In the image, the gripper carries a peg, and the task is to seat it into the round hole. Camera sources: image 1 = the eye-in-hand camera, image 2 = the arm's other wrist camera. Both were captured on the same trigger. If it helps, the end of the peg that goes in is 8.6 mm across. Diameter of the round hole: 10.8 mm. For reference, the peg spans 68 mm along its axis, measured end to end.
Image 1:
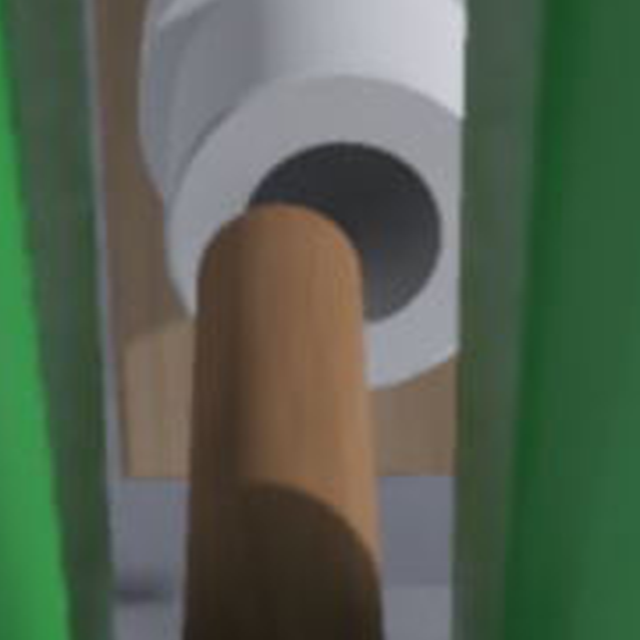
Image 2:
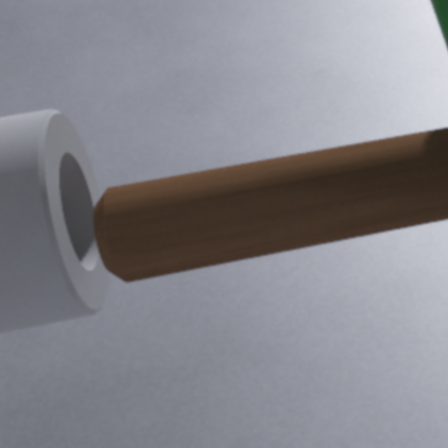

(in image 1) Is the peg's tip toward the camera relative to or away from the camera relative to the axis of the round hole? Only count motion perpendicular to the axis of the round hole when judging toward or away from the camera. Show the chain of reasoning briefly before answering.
Image 1: tip at (277, 271), round hole at (341, 238)
Image 2: tip at (104, 237), round hole at (79, 211)
Let g be the gap along the axis, d the offset away from image 1's camera, and s the offset to the right in image 1
s ≈ -3.4 mm
In image 1 it looks 1.5 mm out along the axis: 0.43 g + 0.9 d + 0.03 s = 1.5
In image 2 it looks 1.5 mm out along the axis: 0.97 g + 0.15 d + 0.18 s = 1.5
Solving: g = 2.1 mm, d = 0.8 mm
So: away
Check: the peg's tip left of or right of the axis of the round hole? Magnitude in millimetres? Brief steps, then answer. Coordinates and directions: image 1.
Tip at (277, 271), round hole at (341, 238)
Gap along the axis ≈ 2.1 mm
Pushed straight in, it lands at (277, 253)
Its miss has a component of 63.9 px left
Scale that way ≈ 18.83 px/mm
Offset = 63.9 / 18.83 = 3.4 mm
So: left, 3.4 mm
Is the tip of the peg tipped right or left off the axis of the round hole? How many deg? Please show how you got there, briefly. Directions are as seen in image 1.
Tip at (277, 271)
30 mm back along its center line: (282, 579)
If it were straight, that would be at (282, 579)
The difference has a component of 0.0 px left
At about 22.93 px/mm, that's 0.0 / 22.93 = 0.0 mm
Its rear end leans asin(0.0 / 30) = 0° that way
So: 0°
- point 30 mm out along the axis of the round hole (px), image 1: (358, 536)
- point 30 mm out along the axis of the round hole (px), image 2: (411, 150)
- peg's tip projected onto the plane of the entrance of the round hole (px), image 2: (79, 242)
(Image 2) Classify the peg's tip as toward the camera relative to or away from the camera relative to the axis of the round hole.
toward
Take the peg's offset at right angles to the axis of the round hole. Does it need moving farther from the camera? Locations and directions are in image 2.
Yes.
